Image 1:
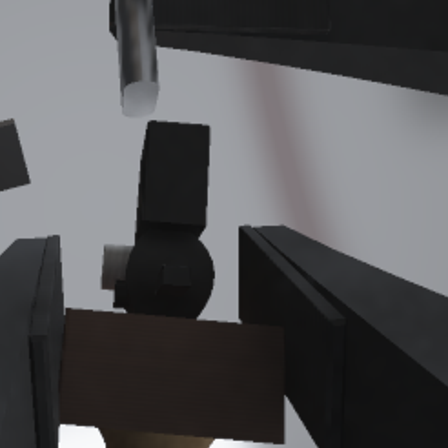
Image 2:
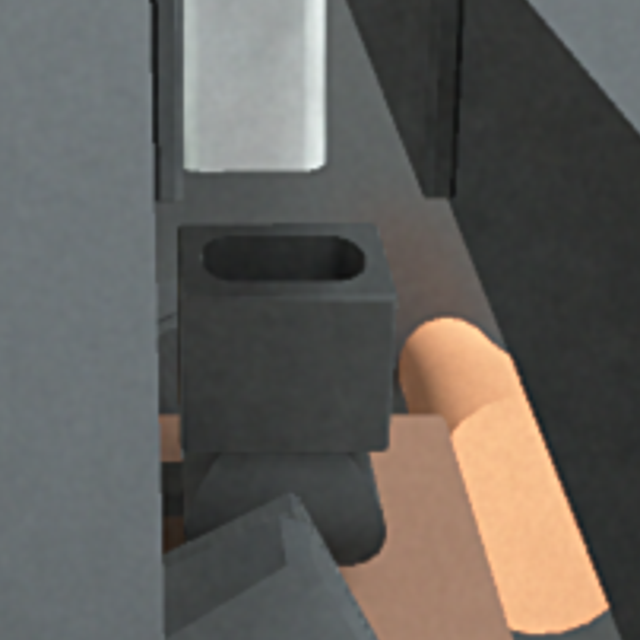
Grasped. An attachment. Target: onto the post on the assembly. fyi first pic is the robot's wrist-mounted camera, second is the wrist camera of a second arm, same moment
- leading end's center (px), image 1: [173, 143]
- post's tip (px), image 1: [140, 100]
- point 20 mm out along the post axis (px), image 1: [148, 217]
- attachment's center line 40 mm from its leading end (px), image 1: [157, 392]
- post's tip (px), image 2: [249, 155]
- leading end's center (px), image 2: [283, 257]
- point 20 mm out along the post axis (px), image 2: [249, 358]
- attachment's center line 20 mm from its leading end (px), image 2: [278, 442]
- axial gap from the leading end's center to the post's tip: 6.9 mm
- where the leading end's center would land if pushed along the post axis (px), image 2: [283, 183]
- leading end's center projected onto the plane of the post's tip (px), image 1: [169, 105]
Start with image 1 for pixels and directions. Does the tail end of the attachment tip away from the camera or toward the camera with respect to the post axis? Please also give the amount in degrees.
toward, 1 deg
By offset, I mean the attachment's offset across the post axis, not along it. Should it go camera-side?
Yes.
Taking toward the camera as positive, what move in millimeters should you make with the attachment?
3.1 mm
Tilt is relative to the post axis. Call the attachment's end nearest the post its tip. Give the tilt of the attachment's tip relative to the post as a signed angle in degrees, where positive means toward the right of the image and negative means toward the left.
+8°
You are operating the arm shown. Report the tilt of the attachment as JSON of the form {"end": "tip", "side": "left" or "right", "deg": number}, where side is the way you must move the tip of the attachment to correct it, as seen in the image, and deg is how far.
{"end": "tip", "side": "left", "deg": 8}
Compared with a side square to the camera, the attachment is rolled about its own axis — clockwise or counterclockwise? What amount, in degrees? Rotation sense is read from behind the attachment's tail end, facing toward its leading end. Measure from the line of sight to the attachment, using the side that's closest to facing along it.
clockwise, 5 deg
